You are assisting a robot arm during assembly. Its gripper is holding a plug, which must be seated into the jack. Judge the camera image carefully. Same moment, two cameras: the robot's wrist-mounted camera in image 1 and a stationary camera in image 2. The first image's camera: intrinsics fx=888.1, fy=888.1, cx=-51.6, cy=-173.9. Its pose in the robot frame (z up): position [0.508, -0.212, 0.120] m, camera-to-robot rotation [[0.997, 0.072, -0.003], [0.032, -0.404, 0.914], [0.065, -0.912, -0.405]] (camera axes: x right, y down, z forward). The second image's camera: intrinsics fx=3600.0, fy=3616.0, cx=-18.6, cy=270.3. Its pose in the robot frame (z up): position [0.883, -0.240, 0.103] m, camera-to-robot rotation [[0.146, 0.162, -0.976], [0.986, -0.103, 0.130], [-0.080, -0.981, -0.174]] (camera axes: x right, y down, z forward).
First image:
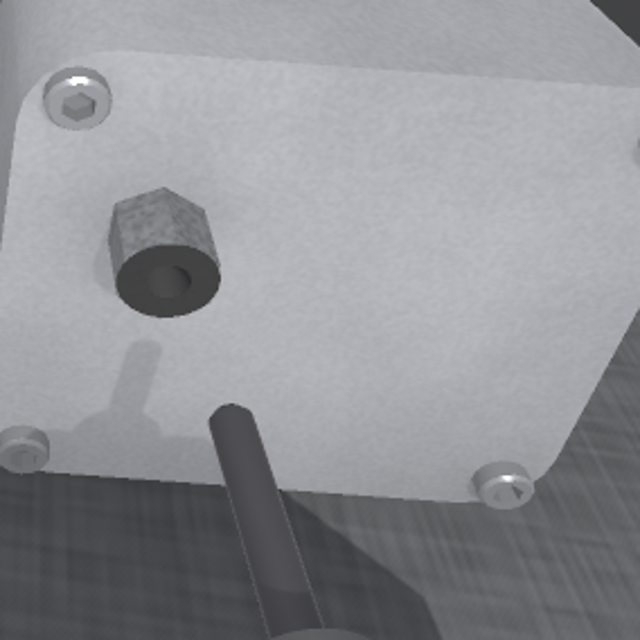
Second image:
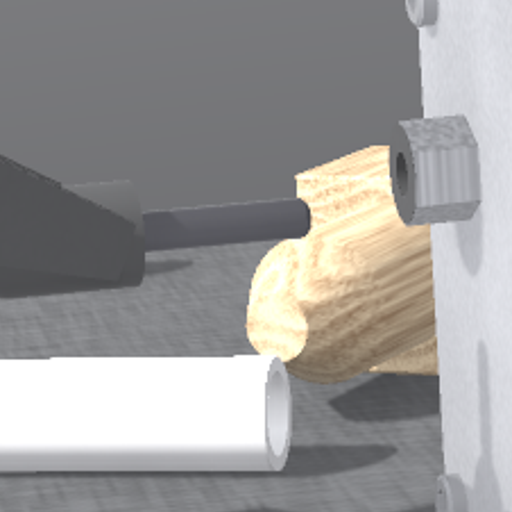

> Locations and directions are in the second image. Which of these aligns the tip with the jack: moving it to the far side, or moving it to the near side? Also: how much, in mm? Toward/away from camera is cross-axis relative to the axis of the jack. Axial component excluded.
3.2 mm to the far side
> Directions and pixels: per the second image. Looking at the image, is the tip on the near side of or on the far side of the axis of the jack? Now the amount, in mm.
3.2 mm to the near side
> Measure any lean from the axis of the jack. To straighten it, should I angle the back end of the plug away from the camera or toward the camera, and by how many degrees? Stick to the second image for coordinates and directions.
Away from the camera, 3 degrees
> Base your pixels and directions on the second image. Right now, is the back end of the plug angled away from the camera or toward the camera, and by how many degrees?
Toward the camera, 3 degrees
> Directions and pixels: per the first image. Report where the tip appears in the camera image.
(229, 414)
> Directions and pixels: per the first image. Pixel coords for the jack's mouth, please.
(168, 281)
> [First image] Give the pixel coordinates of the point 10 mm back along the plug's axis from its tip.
(268, 542)
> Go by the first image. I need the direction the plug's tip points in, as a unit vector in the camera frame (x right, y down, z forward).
[-0.02, -0.39, 0.92]
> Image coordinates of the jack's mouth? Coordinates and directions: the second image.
(402, 174)
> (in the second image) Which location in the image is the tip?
(307, 217)
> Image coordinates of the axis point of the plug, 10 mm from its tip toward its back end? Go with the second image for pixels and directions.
(210, 226)
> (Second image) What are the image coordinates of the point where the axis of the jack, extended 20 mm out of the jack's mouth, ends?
(209, 194)
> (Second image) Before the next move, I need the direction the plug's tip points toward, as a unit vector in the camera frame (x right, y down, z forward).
[0.98, -0.09, 0.18]
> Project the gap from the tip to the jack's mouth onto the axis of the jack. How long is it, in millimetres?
10.9 mm
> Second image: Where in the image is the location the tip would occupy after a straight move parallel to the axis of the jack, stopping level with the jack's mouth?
(413, 206)
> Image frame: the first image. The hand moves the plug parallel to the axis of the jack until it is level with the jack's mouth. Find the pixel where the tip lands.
(200, 303)
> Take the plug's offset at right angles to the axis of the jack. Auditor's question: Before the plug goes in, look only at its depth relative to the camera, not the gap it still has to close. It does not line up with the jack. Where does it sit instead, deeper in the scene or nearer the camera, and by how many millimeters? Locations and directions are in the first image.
Deeper in the scene, 3.8 mm
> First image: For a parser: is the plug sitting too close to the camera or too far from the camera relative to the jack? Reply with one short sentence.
It is too far from the camera.
